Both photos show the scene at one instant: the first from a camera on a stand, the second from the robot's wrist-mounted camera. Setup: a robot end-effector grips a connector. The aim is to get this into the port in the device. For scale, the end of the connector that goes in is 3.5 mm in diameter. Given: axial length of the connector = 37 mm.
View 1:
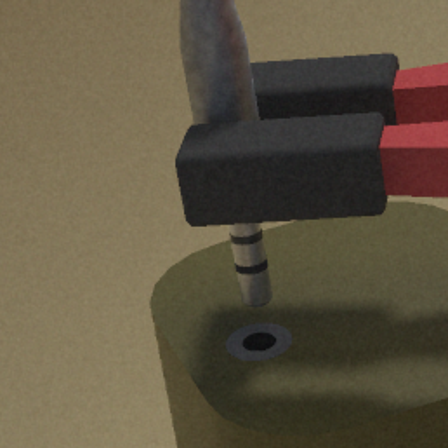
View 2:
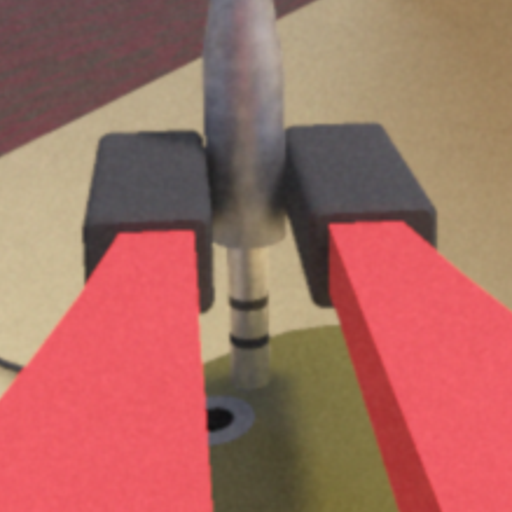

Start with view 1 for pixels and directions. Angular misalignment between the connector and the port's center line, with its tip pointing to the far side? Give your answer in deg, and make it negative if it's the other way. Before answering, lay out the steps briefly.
If it were straight, the connector would be seen about 58° from end-on
It's seen about 64° from end-on
Its top leans 64 - 58 = 6° to the far side, so its tip points to the near side
Answer: -6

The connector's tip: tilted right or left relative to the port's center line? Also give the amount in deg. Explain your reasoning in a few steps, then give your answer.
Tip at [257, 302]
30 mm back along its center line: [212, 37]
If it were straight, that would be at [219, 48]
The difference has a component of 5.5 px left
At about 9.88 px/mm, that's 5.5 / 9.88 = 0.6 mm
Its top leans asin(0.6 / 30) = 1° that way, so its tip points right
Answer: 1° right

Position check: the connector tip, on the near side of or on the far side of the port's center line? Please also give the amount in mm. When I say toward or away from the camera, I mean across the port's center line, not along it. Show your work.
View 1: tip at [257, 302], port at [259, 342]
View 2: tip at [250, 384], port at [213, 420]
Let g be the gap along the axis, d the offset away from view 1's camera, and s the offset to the right in view 1
s ≈ 0.5 mm
In view 1 it looks 4.3 mm out along the axis: 0.84 g + 0.55 d = 4.3
In view 2 it looks 3.6 mm across the axis (right is positive): 0.98 d + 0.18 s = 3.6
Solving: g = 2.8 mm, d = 3.6 mm
Answer: 3.6 mm to the far side

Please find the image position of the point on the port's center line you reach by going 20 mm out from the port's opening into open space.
[234, 179]

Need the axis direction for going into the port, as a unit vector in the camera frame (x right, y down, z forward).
[0.05, 0.74, 0.67]

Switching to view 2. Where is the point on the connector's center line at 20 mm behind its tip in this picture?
[245, 166]

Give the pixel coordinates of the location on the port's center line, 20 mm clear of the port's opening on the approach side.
[184, 209]

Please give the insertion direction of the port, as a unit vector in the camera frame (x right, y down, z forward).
[0.12, 0.97, 0.20]

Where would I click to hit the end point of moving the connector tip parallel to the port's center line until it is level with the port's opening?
[254, 413]

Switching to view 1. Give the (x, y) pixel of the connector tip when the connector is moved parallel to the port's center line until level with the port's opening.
[261, 323]

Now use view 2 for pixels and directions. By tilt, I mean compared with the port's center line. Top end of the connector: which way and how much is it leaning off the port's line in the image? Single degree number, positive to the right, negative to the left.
5°

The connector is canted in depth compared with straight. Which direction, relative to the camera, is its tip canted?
Toward the camera
